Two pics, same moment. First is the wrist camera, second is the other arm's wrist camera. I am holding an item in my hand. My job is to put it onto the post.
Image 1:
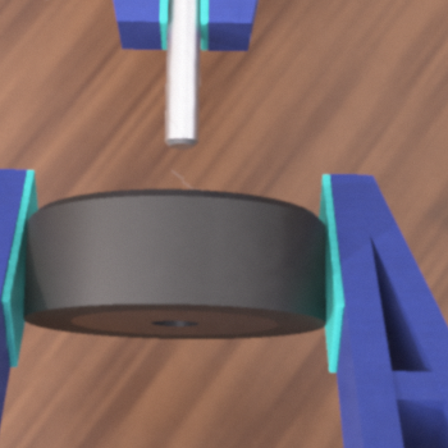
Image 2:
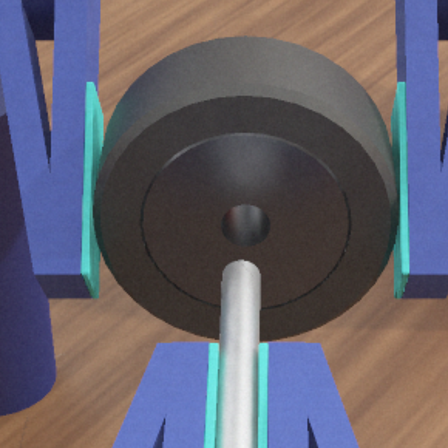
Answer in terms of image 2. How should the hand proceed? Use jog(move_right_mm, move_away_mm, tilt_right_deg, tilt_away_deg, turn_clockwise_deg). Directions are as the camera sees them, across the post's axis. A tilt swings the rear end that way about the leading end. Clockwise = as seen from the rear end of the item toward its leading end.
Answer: jog(-0.3, 0.2, 0, 0, 0)
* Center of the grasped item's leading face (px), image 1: [177, 219]
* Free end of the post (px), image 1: [181, 146]
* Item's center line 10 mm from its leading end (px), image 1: [175, 321]
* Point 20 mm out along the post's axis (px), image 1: [177, 347]
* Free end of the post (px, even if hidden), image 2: [241, 273]
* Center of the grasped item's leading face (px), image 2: [245, 225]
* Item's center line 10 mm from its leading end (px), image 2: [247, 171]
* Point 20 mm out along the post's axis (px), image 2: [244, 160]
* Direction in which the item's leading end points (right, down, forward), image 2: [0.00, 0.62, -0.78]
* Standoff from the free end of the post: 7.5 mm
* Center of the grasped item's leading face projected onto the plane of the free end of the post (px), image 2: [244, 271]
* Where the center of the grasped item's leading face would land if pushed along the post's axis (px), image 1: [178, 145]
